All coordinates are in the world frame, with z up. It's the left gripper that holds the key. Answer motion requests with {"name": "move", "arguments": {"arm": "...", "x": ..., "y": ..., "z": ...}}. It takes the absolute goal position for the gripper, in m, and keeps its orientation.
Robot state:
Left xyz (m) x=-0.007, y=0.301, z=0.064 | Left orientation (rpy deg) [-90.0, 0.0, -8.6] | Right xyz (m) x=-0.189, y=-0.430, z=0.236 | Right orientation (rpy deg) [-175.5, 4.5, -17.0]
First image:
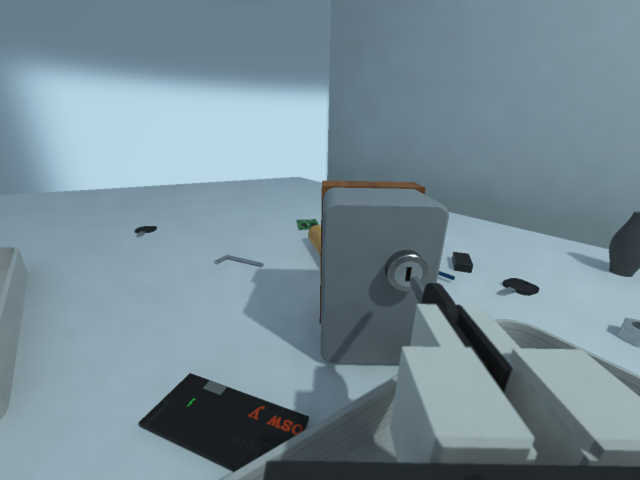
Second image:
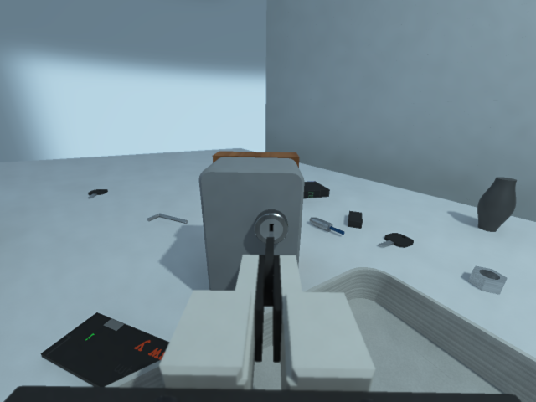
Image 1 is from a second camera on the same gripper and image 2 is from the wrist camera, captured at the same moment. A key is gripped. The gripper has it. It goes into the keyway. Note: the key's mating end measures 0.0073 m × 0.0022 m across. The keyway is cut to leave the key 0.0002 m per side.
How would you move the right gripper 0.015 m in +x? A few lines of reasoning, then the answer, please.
Now at x=-0.189, y=-0.430, z=0.236
Move by x=0.015, y=0.000, z=0.000
x: -0.189 + 0.015 = -0.174
y: -0.430 + 0.000 = -0.430
z: 0.236 + 0.000 = 0.236
Answer: {"name": "move", "arguments": {"arm": "right", "x": -0.174, "y": -0.430, "z": 0.236}}
